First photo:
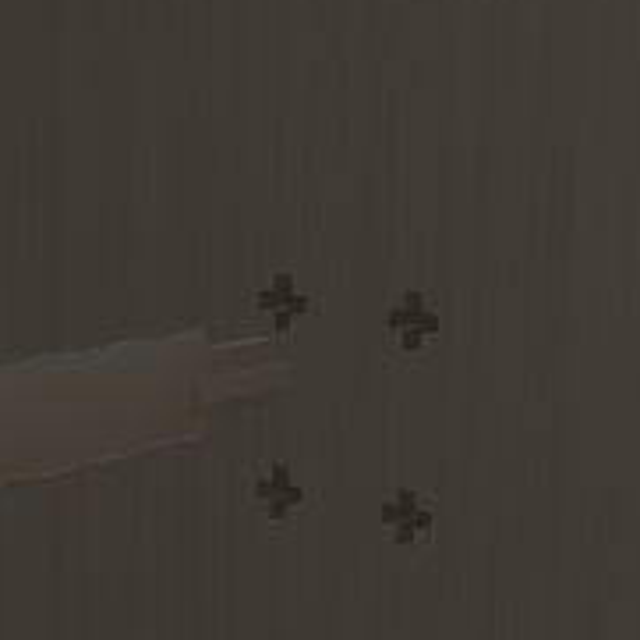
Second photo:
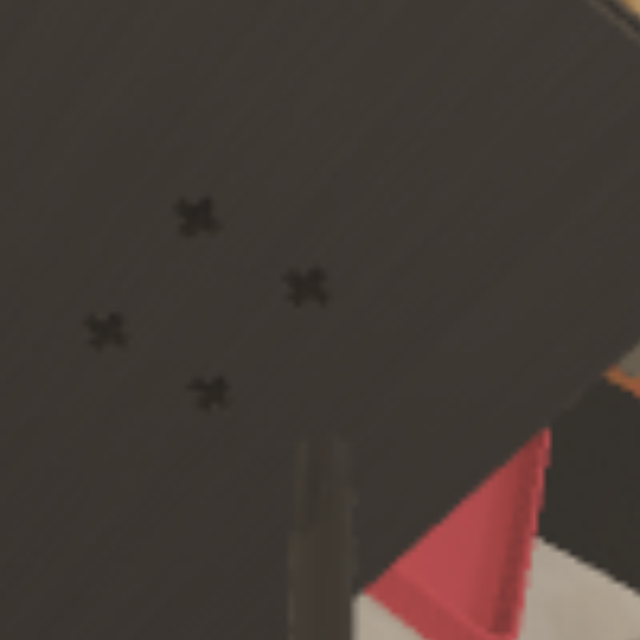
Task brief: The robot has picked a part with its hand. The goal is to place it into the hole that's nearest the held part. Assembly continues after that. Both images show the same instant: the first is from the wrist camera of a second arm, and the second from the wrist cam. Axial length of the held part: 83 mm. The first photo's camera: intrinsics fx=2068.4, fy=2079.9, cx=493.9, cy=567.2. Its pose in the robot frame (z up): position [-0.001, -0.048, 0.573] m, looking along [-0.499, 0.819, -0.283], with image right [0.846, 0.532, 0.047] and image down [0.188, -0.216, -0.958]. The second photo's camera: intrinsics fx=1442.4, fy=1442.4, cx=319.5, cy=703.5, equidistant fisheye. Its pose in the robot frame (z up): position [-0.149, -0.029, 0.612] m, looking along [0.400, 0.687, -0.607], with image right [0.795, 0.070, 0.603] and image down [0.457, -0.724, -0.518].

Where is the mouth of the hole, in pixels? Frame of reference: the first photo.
[412, 322]
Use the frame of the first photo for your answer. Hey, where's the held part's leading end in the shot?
[268, 369]
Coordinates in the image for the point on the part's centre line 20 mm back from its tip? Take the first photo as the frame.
[111, 402]
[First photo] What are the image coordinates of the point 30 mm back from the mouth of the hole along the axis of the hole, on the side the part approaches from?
[220, 369]
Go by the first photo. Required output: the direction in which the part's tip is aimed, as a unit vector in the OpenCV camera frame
[0.49, -0.20, 0.85]
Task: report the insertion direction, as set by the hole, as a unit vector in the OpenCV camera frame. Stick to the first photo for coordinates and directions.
[0.49, -0.23, 0.84]
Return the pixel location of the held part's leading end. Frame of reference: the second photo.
[323, 454]
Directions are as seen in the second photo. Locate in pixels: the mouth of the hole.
[307, 287]
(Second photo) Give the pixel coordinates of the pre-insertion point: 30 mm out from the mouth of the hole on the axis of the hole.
[295, 452]
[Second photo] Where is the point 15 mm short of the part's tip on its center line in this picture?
[321, 555]
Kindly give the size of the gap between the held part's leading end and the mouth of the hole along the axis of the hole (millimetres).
28
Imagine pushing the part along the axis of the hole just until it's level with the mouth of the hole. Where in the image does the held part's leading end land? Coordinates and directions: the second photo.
[330, 302]
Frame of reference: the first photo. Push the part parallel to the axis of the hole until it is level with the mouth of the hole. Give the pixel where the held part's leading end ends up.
[442, 325]
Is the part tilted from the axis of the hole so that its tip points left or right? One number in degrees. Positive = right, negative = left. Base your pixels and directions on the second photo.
-1
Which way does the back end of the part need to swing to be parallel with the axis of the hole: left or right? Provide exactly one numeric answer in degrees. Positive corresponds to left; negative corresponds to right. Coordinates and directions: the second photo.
+1
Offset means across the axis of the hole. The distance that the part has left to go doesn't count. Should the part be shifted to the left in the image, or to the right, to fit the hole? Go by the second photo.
It should be shifted to the left.
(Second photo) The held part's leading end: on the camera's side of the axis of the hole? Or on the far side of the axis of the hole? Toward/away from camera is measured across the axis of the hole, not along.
far side
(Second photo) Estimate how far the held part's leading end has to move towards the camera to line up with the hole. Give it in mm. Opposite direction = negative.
+2
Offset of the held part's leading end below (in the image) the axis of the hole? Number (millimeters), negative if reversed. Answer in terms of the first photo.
+1
